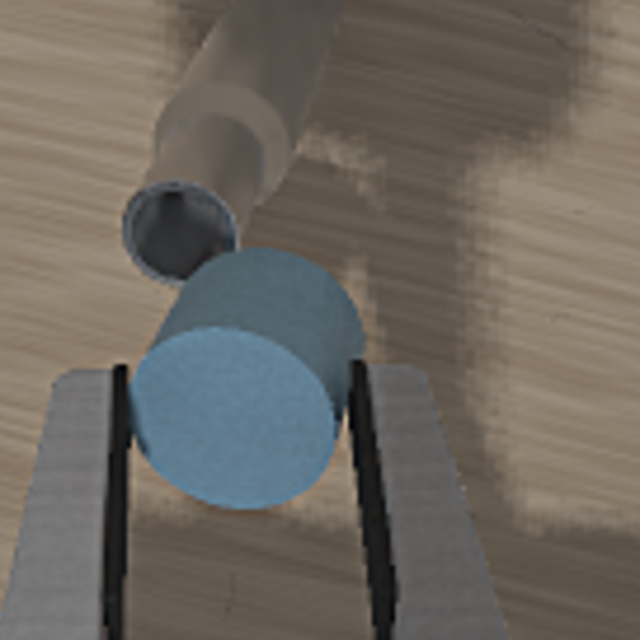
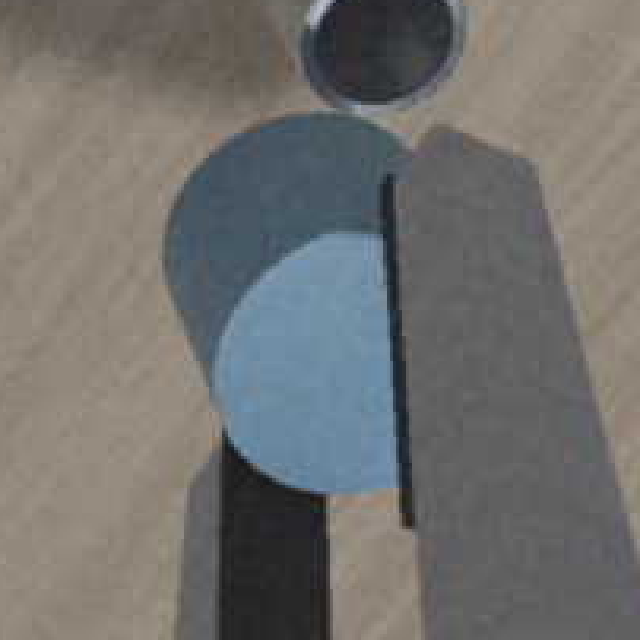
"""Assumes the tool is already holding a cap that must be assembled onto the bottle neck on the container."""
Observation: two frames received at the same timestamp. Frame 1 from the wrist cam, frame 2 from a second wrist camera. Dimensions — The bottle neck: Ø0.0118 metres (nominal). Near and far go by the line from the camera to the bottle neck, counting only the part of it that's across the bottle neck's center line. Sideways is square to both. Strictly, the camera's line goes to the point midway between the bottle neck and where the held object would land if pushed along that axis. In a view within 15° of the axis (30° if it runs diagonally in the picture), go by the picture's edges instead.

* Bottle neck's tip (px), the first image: (178, 235)
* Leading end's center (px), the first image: (268, 333)
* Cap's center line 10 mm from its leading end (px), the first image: (244, 389)
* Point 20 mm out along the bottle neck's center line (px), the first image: (134, 329)
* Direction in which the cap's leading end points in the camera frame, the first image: [0.24, -0.51, 0.83]
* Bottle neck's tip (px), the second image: (384, 39)
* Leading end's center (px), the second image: (300, 240)
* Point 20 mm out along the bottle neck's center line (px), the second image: (476, 192)
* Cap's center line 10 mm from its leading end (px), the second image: (342, 317)
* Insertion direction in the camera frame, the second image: [-0.25, -0.55, 0.80]
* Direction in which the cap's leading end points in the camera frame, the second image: [-0.25, -0.49, 0.84]
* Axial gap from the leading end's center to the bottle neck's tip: 11.0 mm
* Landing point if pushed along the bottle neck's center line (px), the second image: (260, 154)
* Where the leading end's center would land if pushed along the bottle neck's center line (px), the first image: (284, 281)
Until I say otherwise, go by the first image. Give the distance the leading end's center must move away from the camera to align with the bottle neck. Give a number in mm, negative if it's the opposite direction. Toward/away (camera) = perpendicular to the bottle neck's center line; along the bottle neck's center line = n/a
-0.6
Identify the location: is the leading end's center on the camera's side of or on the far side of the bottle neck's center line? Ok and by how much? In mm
0.6 mm to the far side
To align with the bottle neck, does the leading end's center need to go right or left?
Left
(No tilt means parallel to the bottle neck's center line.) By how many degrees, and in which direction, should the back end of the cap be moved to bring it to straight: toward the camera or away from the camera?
3°, toward the camera
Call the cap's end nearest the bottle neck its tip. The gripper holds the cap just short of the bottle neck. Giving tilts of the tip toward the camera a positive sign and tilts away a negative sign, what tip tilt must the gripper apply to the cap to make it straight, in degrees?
-3°
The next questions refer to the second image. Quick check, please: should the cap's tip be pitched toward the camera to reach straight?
Yes
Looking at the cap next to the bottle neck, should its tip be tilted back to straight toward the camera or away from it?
Its tip should be tilted back toward the camera.
